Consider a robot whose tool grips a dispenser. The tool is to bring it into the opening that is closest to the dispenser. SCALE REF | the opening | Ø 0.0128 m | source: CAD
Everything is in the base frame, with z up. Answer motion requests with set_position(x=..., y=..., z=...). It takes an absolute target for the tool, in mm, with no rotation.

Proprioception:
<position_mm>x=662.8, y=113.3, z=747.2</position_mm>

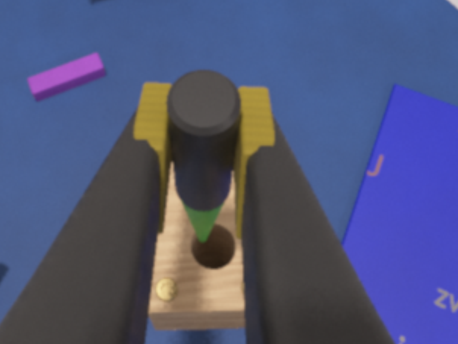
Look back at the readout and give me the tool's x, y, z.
x=662.8, y=113.3, z=747.2
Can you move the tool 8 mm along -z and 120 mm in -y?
set_position(x=662.8, y=-6.7, z=739.2)
